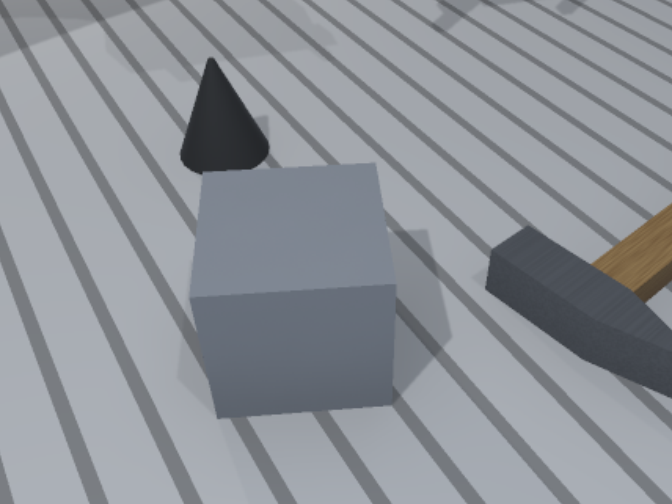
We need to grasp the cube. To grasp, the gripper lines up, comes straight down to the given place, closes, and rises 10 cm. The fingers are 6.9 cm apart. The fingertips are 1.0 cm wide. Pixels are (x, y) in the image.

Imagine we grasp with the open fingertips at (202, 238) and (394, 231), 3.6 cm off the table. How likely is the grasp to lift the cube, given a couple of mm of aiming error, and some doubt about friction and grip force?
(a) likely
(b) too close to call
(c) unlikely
a
